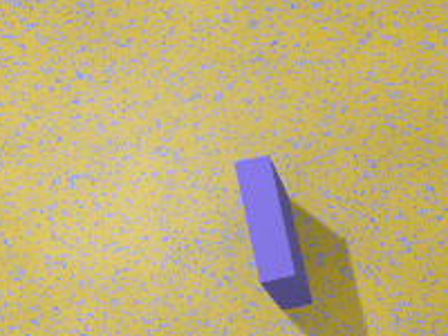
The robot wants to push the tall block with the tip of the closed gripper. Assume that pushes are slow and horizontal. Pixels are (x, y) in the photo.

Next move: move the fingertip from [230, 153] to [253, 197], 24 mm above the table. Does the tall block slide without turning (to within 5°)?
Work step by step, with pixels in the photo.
In the photo, it goes mostly down.
The center of mass is at [275, 237]. Projected to the push's height, it's at [278, 241].
The push's line passes through the center of mass.
Pushing down, through the center of mass, slides it with almost no turn.
Answer: Yes
